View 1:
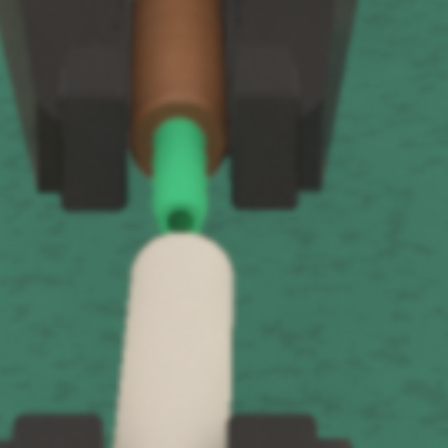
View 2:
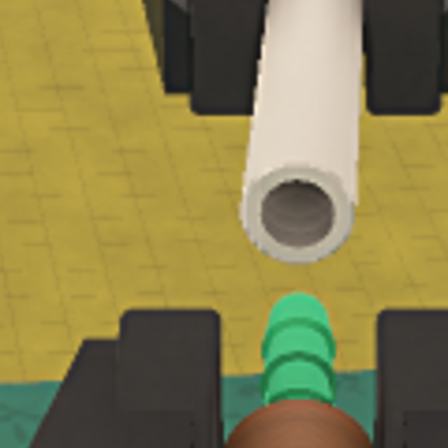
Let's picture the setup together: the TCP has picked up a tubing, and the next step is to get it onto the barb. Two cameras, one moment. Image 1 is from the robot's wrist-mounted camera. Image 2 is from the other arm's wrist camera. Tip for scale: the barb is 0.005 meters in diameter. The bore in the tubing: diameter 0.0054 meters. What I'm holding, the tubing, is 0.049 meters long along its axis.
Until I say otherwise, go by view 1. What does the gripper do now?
Tilt the tubing's rear end 2° right, pivoting on its leading end. Shift the tubing 1.1 mm away from the camera. Then guide it straight on.
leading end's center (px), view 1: (182, 276)
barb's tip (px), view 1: (180, 221)
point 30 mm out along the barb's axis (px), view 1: (183, 382)
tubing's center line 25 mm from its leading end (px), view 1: (172, 430)
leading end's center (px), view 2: (297, 214)
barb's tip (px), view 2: (298, 318)
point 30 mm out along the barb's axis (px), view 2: (298, 132)
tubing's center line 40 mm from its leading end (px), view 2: (315, 14)
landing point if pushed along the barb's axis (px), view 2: (297, 304)
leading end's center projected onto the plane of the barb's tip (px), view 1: (181, 210)
